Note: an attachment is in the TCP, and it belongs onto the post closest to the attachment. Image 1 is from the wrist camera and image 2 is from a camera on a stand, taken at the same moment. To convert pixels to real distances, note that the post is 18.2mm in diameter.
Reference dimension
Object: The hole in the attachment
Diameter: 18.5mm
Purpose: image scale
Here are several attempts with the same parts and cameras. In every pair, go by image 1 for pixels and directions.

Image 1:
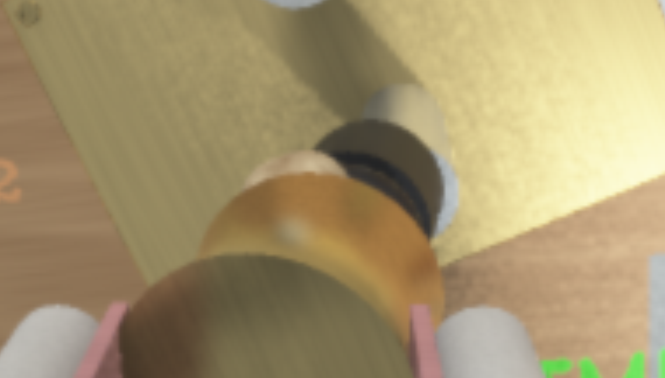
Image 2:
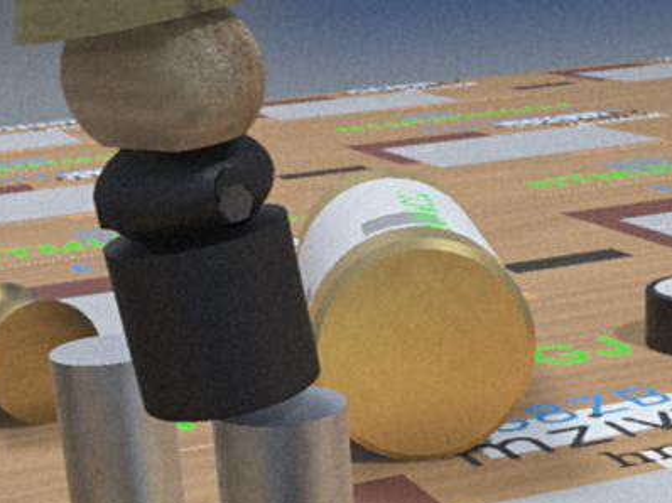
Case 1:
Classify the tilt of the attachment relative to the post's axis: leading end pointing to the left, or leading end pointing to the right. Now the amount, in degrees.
Right, 7.5 degrees
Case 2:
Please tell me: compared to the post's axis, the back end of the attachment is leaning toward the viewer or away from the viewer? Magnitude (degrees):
Away, 0.2 degrees
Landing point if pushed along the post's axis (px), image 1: (373, 184)
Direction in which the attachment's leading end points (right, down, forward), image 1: [0.18, -0.32, 0.93]

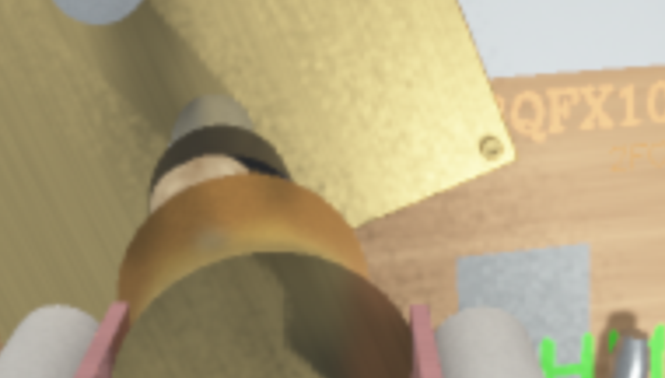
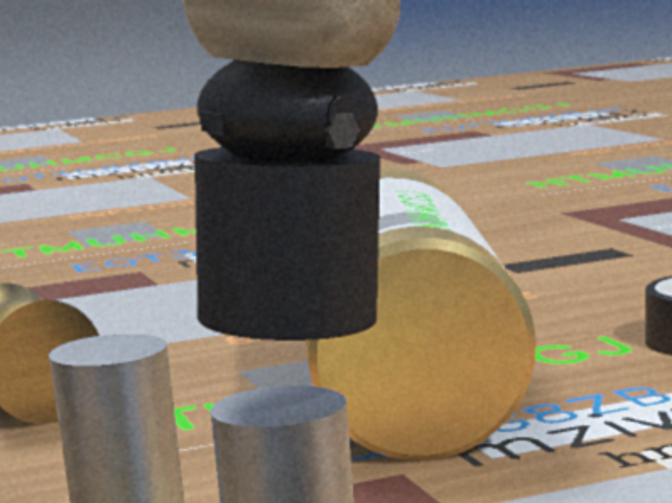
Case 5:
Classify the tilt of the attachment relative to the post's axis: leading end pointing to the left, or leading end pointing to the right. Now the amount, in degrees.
Left, 4.8 degrees
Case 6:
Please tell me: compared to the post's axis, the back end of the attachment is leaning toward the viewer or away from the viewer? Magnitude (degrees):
Toward, 0.8 degrees
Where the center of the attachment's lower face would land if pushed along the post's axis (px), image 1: (221, 177)
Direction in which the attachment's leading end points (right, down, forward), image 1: [-0.17, -0.31, 0.94]
